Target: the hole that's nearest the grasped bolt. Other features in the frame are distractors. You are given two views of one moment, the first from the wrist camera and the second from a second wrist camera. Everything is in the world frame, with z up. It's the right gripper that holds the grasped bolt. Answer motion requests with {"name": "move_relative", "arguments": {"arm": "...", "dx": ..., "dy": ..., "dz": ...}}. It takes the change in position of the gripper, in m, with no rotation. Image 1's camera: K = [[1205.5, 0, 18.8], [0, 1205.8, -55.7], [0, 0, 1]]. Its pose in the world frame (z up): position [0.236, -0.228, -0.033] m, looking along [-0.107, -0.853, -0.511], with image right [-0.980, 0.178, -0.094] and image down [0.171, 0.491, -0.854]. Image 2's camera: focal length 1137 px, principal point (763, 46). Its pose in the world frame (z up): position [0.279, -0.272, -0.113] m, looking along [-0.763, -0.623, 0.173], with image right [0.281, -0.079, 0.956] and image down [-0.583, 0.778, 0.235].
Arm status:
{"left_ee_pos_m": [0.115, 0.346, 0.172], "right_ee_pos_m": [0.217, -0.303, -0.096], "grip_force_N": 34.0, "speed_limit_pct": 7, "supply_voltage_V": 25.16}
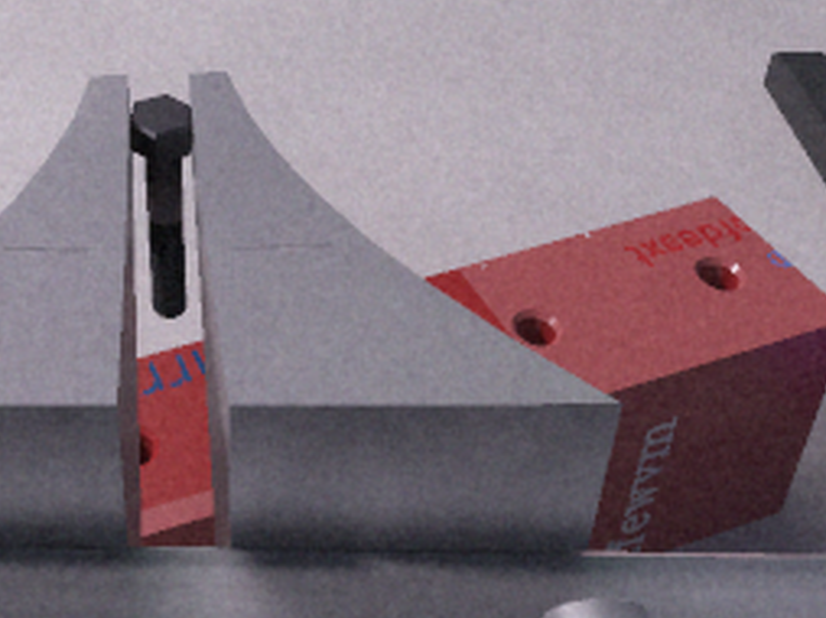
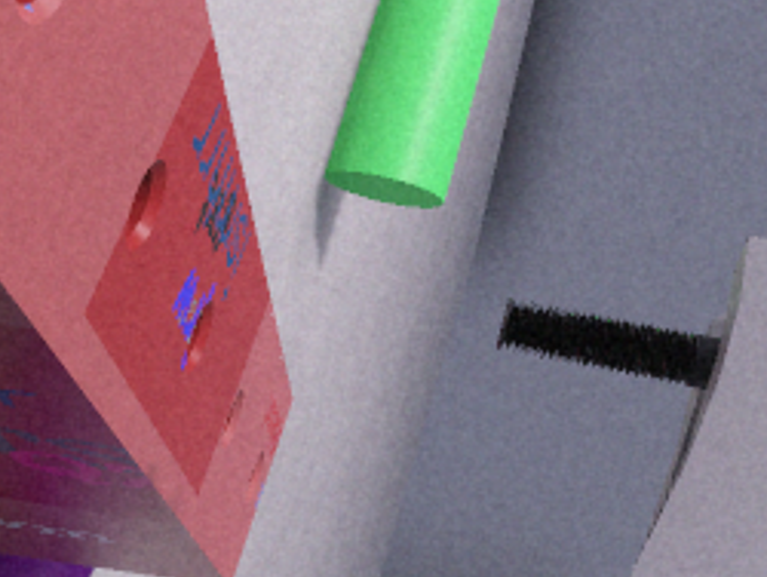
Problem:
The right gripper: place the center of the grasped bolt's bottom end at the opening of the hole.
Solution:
{"name": "move_relative", "arguments": {"arm": "right", "dx": 0.004, "dy": -0.001, "dz": -0.019}}

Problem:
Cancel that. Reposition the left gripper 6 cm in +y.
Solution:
{"name": "move_relative", "arguments": {"arm": "left", "dx": 0.000, "dy": 0.060, "dz": 0.000}}

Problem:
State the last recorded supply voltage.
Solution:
25.16 V
